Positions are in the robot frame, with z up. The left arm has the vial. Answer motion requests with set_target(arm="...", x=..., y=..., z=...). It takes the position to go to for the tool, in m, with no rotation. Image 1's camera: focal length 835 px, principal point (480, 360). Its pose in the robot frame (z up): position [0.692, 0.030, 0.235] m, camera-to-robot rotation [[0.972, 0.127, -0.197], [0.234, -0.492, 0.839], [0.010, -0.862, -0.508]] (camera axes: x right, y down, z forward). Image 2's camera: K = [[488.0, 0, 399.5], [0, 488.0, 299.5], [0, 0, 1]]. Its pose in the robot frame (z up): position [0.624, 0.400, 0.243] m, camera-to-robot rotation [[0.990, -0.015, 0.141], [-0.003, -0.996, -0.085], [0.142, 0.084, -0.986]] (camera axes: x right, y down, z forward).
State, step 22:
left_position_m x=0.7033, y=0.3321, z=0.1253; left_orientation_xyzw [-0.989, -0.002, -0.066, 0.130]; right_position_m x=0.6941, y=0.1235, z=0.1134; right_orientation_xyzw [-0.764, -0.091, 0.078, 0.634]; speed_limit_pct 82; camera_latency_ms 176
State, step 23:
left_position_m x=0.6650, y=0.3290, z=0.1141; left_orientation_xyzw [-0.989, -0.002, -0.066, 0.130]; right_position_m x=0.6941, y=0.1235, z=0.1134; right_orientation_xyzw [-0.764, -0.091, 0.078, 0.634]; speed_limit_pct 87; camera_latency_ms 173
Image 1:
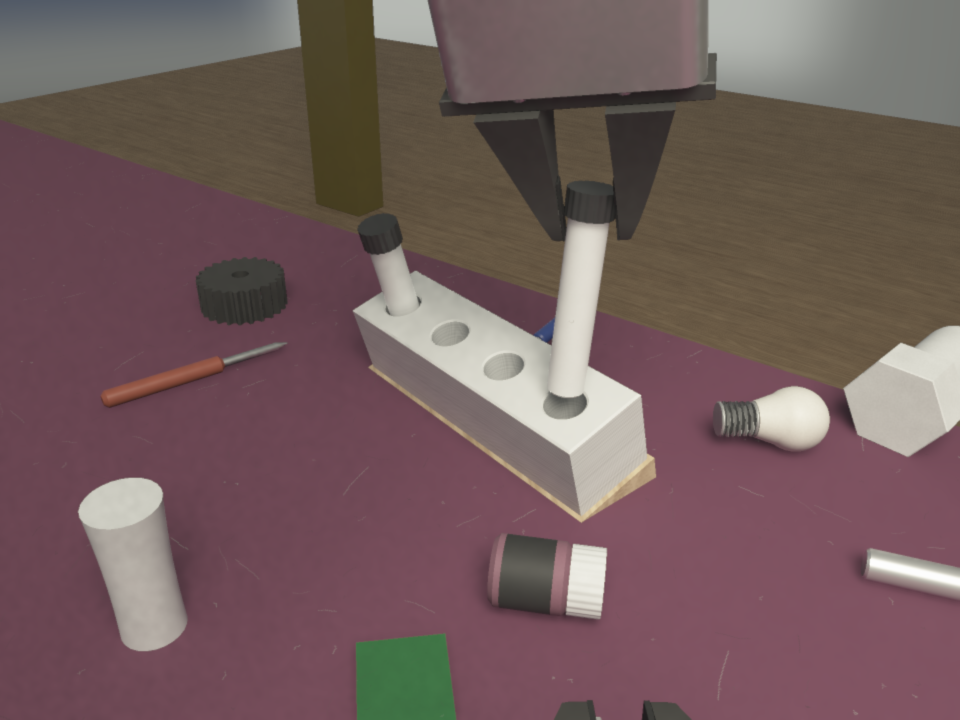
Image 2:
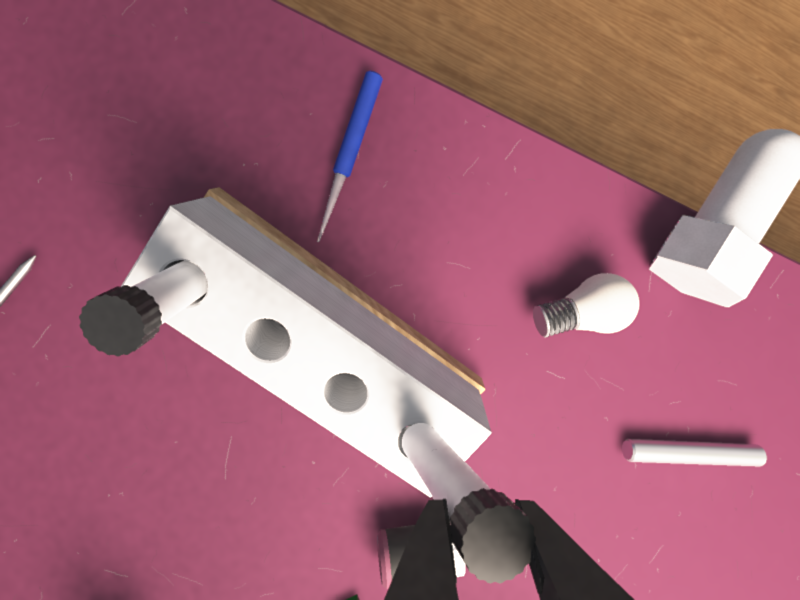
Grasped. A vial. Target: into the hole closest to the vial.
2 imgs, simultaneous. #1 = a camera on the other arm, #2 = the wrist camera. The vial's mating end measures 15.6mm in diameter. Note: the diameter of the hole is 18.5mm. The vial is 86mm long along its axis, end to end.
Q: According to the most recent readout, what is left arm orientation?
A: [-0.989, -0.002, -0.066, 0.130]
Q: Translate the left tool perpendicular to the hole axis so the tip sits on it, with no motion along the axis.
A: set_target(arm="left", x=0.6649, y=0.3253, z=0.1133)
